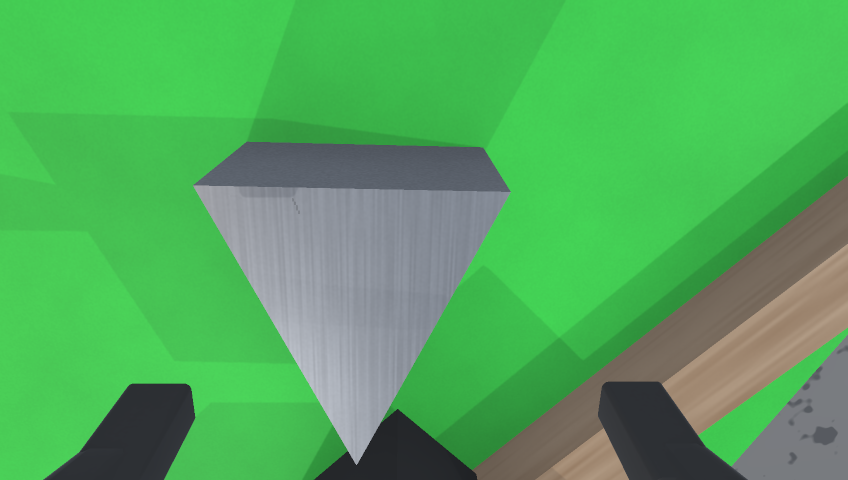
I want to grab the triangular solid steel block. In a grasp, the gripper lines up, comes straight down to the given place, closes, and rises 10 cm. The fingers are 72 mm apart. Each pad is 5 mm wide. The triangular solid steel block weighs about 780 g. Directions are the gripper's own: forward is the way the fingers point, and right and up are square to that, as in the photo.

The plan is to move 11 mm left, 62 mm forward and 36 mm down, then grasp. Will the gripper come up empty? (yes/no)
yes

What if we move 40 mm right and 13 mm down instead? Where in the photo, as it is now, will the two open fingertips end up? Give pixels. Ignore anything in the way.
[417, 458] and [795, 454]
